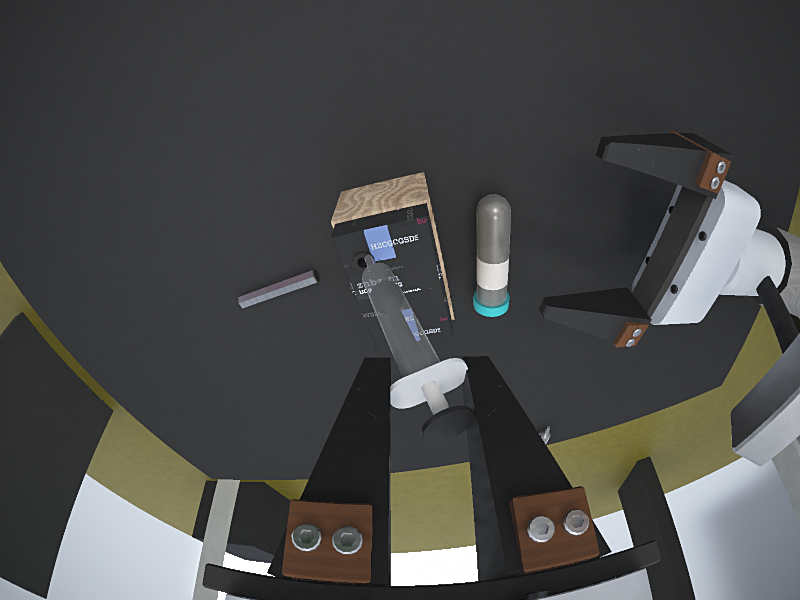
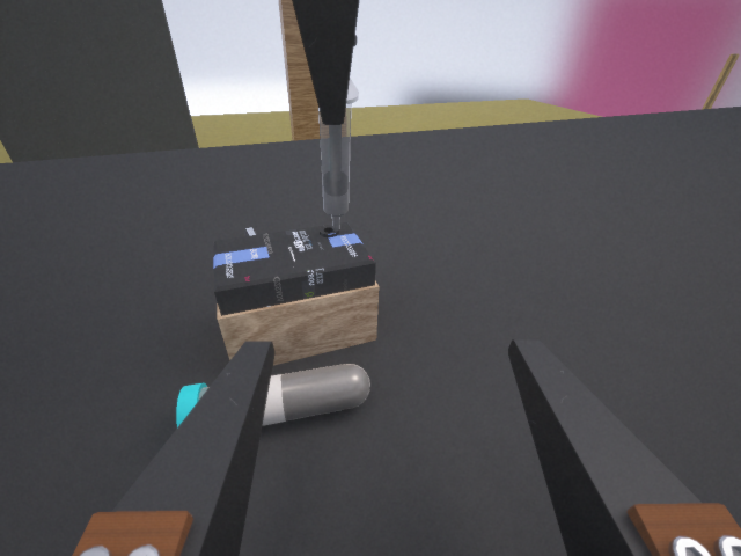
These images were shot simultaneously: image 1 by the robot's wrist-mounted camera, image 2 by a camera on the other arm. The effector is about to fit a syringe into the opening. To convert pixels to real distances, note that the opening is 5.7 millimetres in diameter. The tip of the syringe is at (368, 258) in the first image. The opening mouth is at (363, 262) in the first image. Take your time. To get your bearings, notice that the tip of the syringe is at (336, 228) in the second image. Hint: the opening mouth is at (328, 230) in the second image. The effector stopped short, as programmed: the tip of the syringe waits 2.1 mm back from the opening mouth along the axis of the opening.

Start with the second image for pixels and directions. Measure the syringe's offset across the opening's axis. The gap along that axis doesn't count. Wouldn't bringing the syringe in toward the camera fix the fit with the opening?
No
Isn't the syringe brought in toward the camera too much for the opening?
Yes
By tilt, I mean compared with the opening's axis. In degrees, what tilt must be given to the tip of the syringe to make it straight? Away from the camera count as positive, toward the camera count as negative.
-17°
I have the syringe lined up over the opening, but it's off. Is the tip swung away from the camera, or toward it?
Away from the camera.
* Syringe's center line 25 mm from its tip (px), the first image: (383, 290)
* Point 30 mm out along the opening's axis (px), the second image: (326, 175)
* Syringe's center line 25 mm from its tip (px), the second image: (335, 190)
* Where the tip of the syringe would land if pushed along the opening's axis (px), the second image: (336, 232)
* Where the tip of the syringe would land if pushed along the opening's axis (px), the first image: (368, 255)
